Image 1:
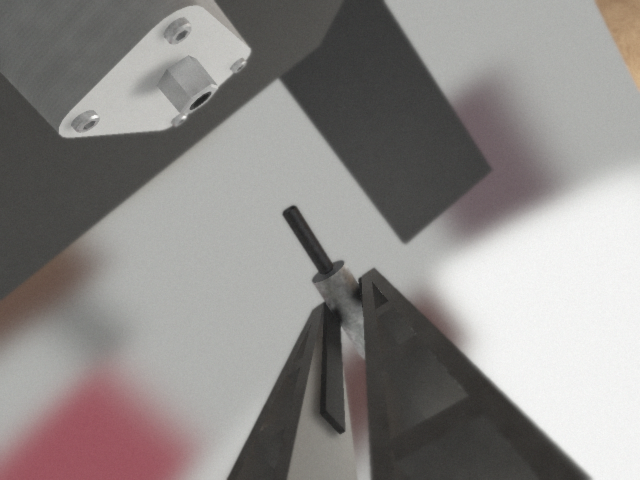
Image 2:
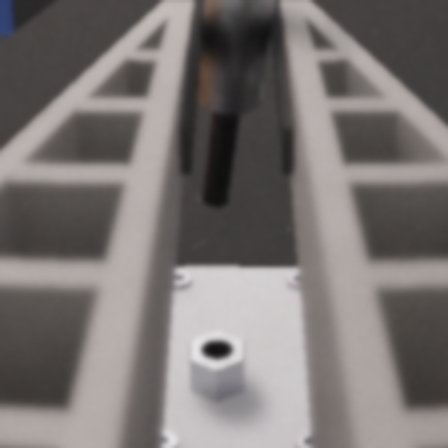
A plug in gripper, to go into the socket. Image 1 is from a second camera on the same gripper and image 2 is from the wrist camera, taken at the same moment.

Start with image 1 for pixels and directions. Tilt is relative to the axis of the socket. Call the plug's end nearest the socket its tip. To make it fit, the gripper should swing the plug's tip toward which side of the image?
Left

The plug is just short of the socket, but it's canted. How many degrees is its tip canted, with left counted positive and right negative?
-7°

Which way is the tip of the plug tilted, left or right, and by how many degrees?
Right, 7 degrees
